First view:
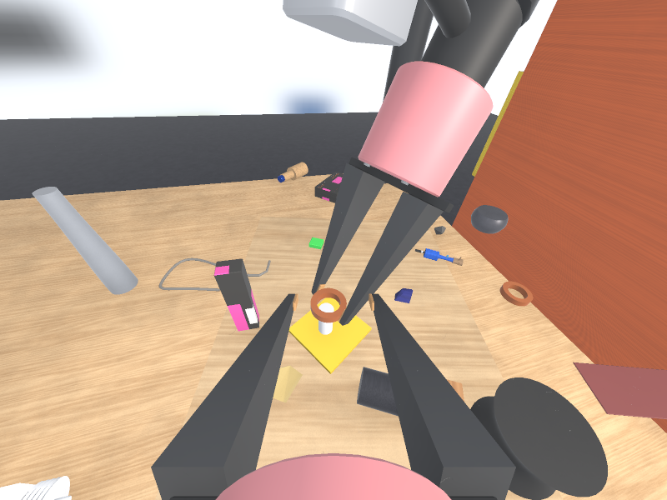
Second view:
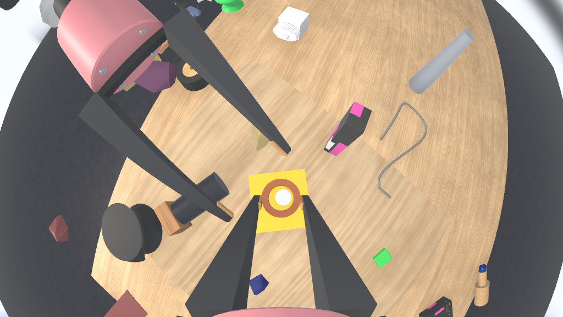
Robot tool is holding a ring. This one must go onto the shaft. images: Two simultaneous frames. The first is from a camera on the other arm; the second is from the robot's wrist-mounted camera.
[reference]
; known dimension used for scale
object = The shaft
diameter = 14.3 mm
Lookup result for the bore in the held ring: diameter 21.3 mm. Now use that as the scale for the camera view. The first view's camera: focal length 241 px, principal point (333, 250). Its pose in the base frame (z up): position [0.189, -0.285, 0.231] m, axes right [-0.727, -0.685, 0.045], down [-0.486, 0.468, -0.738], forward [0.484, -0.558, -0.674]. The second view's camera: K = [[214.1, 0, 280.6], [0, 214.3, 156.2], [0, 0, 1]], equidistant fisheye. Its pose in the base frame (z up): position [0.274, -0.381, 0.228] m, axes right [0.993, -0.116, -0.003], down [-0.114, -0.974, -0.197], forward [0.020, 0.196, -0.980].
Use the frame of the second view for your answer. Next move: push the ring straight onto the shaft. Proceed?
Yes. It's lined up and straight, so push it straight on.
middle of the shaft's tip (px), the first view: (326, 309)
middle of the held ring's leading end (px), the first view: (328, 307)
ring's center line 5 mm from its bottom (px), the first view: (328, 304)
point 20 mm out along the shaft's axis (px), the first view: (326, 296)
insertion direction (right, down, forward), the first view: [-0.04, 0.74, 0.67]
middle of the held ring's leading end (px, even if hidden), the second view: (281, 198)
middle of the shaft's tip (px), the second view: (283, 197)
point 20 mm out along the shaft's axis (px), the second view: (283, 197)
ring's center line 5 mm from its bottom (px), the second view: (281, 198)
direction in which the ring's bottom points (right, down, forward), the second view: [0.00, 0.20, 0.98]
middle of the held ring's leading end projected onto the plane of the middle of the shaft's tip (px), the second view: (281, 198)
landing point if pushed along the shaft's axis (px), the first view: (328, 310)
